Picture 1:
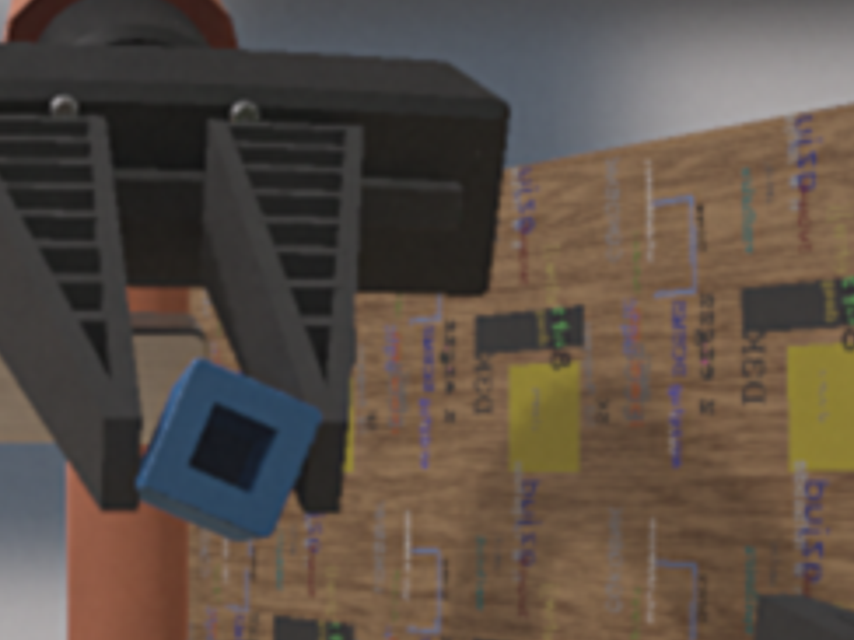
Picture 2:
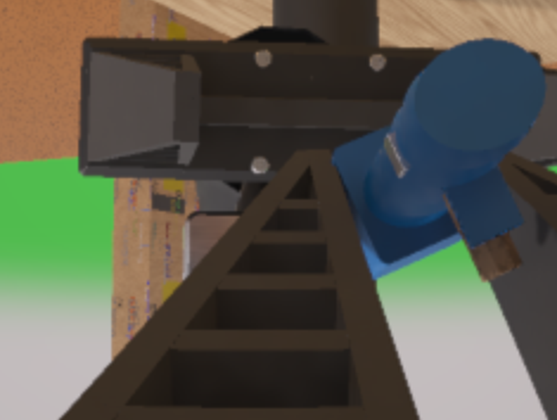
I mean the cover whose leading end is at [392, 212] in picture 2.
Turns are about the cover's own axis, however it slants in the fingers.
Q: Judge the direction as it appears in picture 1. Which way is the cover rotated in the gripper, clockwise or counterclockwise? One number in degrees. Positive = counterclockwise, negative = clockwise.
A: -23.0
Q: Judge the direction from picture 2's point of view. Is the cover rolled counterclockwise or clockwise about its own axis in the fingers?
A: Counterclockwise
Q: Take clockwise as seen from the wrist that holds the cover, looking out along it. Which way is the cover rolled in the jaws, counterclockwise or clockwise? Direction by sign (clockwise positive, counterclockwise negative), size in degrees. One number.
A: -23.0
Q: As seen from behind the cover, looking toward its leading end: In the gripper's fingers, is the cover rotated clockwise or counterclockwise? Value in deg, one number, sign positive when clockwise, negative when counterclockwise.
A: -23.0
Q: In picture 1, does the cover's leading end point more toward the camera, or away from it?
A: Toward
